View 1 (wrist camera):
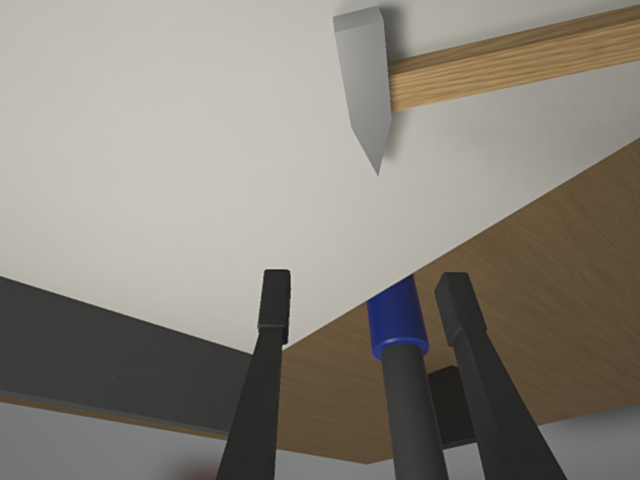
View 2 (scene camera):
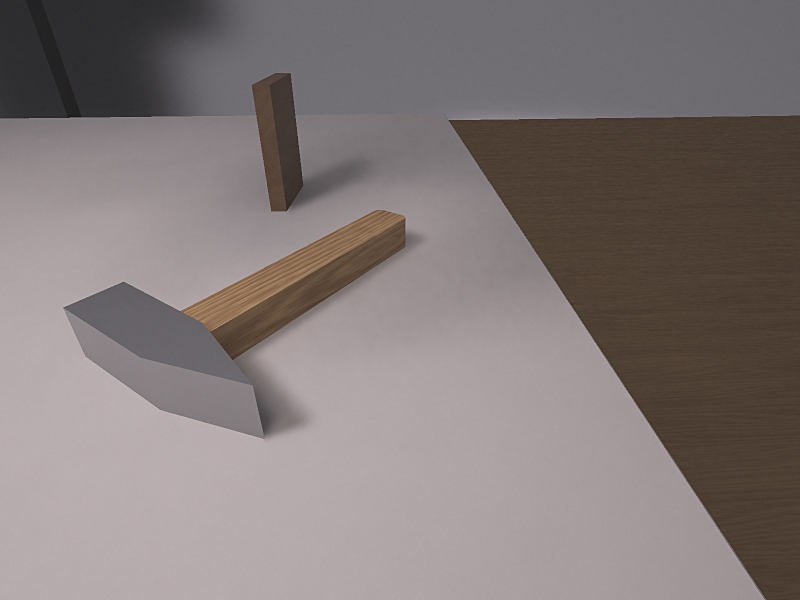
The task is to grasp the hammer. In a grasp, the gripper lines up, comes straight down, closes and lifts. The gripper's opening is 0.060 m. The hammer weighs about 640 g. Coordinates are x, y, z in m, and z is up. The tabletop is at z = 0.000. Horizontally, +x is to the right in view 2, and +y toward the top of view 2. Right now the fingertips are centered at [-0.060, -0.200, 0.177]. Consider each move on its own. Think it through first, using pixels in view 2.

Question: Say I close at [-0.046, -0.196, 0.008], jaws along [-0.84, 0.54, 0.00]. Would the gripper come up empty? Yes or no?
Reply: Open fingertips: [126, 352] and [209, 400]
Their height above the table: 0.008 m
Way in: a finger hits the hammer at [124, 307].
Answer: Yes

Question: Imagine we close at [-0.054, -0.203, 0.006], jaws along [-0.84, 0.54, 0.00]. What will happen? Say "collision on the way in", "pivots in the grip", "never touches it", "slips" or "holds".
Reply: Open fingertips: [102, 363] and [184, 414]
Their height above the table: 0.006 m
Way in: a finger hits the hammer at [98, 315].
Answer: collision on the way in

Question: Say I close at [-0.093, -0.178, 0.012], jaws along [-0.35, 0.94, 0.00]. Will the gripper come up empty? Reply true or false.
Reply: Open fingertips: [90, 309] and [68, 382]
Their height above the table: 0.012 m
Way in: clear.
The fingers overlap it by 0.017 m from their tips.
They meet a corner or a slope.
That's too steep for friction to hold.
Answer: true

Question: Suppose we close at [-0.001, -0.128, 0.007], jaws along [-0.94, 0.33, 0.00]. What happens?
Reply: Open fingertips: [248, 286] and [340, 305]
Their height above the table: 0.007 m
Way in: clear.
The fingers overlap it by 0.015 m from their tips.
Width at the pads: 0.030 m
Once gripped, the pads press on it about 15° from head-on.
Weight: about 640 g
Center of mass: [174, 342], 0.069 m horizontally from the middle of where it's gripped
That's more twist than the pads can resist.
Answer: It swings in the fingers, since they grip too far from its center of mass.

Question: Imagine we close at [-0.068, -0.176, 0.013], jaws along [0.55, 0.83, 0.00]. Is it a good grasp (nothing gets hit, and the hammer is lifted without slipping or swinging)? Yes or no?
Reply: Open fingertips: [68, 373] and [187, 309]
Their height above the table: 0.013 m
Way in: clear.
The fingers overlap it by 0.016 m from their tips.
Width at the pads: 0.028 m
Once gripped, the pads press on it head-on.
Weight: about 640 g
Center of mass: [174, 342], 0.023 m horizontally from the middle of where it's gripped
The pads can hold that.
Answer: Yes
